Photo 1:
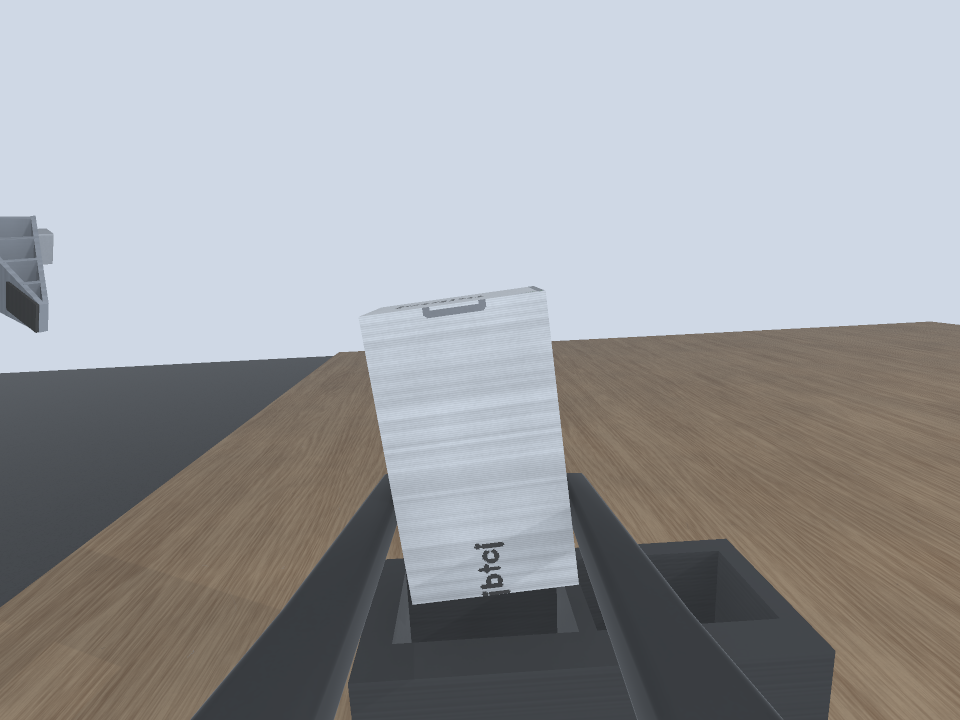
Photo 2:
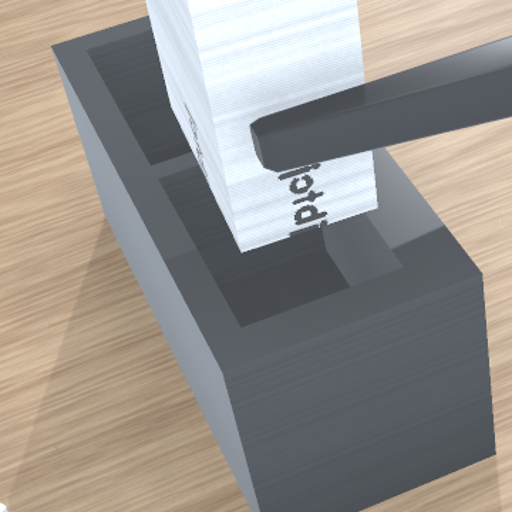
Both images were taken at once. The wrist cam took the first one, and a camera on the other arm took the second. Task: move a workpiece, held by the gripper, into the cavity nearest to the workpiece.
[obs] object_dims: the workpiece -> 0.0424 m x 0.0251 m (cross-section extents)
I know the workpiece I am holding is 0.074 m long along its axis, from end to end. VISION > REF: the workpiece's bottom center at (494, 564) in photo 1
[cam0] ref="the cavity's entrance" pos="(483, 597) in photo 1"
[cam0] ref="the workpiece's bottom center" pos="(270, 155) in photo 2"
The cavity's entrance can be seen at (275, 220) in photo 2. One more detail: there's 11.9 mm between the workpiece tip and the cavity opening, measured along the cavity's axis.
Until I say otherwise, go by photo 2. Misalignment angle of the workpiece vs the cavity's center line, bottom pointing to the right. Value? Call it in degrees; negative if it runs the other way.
-1

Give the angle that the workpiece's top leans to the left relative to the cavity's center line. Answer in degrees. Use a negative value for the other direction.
-1

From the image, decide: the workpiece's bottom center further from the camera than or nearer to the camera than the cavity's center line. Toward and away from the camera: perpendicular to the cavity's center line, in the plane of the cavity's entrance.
Further

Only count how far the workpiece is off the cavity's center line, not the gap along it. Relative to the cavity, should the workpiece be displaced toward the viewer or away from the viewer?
Toward the viewer

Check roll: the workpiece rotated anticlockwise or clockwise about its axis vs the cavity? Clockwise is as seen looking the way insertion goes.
Clockwise

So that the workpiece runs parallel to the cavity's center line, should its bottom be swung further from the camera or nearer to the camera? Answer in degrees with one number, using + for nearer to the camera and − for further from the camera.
5

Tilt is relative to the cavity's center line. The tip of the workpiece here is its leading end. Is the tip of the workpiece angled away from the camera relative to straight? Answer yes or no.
yes
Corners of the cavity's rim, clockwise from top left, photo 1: (405, 569), (556, 560), (579, 631), (392, 644)
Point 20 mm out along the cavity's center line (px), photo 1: (480, 534)
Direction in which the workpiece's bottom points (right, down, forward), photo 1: [0.14, 0.97, 0.19]
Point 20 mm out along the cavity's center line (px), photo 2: (256, 132)
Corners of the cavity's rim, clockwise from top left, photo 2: (157, 178), (304, 128), (403, 267), (241, 327)
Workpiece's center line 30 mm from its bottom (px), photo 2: (246, 18)
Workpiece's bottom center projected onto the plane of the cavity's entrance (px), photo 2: (280, 206)
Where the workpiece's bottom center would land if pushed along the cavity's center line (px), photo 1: (495, 602)
